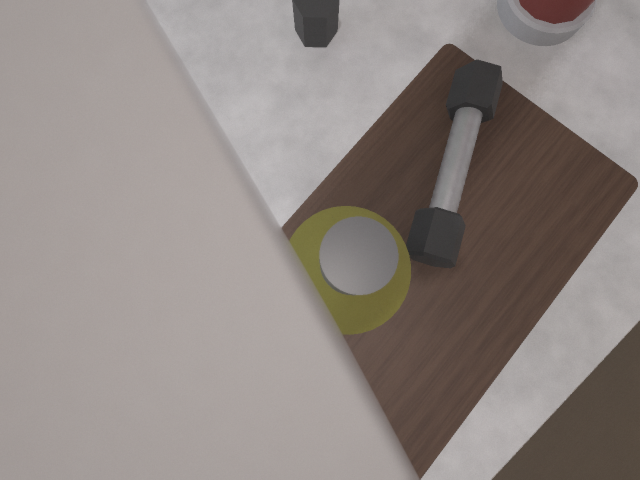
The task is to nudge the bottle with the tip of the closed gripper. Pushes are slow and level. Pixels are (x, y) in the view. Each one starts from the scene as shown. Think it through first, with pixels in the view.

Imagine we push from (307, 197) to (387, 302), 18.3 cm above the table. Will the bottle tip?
Center of mass: (340, 275)
The push is 18.3 cm up, and the edge of the base is 3.4 cm past the center of mass.
Tipping takes table friction over about 0.2, and most tables have more.
Answer: Yes

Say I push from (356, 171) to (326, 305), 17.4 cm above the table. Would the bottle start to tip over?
Center of mass: (340, 275)
The push is 17.4 cm up, and the edge of the base is 3.4 cm past the center of mass.
Tipping takes table friction over about 0.2, and most tables have more.
Answer: Yes.
